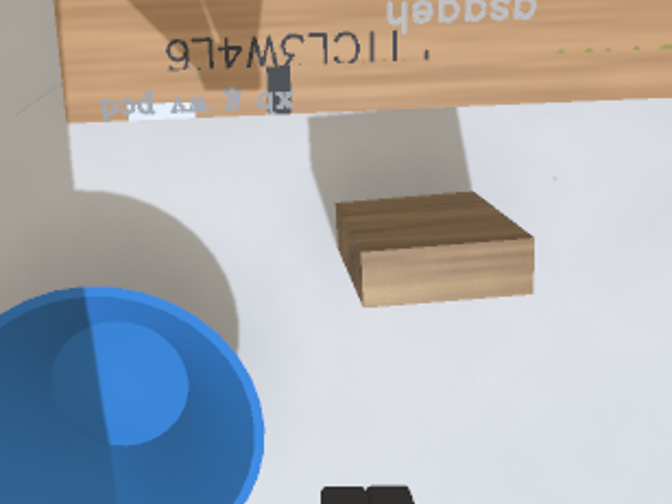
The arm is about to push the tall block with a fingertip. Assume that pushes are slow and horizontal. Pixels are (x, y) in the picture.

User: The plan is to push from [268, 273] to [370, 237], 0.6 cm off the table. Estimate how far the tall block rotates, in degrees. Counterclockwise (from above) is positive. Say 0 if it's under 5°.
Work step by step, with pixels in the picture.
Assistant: In the picture, it goes mostly right.
The center of mass is at [423, 243]. Projected to the push's height, it's at [408, 224].
The push's line passes through the center of mass.
Pushing right, through the center of mass, slides it with almost no turn.
Answer: 0
